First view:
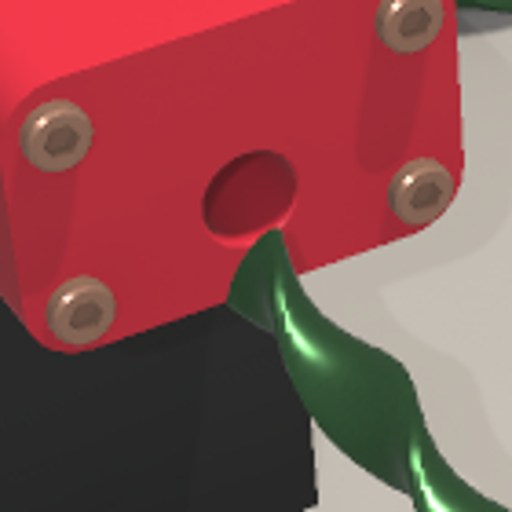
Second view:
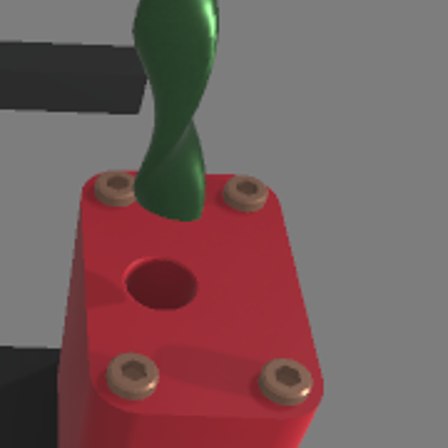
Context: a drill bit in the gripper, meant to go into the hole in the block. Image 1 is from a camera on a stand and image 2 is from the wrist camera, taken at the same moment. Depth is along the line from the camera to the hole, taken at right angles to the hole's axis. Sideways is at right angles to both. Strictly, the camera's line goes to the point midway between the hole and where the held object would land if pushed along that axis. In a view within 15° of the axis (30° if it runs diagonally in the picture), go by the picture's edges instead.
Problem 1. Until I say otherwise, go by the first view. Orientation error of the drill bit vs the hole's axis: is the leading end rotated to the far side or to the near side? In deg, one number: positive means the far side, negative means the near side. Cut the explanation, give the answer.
-9
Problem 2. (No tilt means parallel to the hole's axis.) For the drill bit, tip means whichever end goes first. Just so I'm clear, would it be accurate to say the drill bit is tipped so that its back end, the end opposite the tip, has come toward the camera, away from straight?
No
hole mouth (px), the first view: [250, 199]
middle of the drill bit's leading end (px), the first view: [255, 268]
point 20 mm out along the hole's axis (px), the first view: [345, 302]
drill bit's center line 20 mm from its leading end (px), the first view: [362, 397]
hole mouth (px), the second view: [160, 282]
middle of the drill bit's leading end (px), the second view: [168, 206]
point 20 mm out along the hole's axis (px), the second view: [186, 173]
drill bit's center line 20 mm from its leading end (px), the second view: [172, 87]
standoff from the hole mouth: 10.3 mm
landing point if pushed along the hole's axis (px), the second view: [156, 259]
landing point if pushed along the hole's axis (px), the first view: [207, 215]
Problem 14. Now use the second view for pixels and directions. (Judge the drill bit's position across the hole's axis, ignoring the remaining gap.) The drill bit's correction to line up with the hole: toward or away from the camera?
Toward
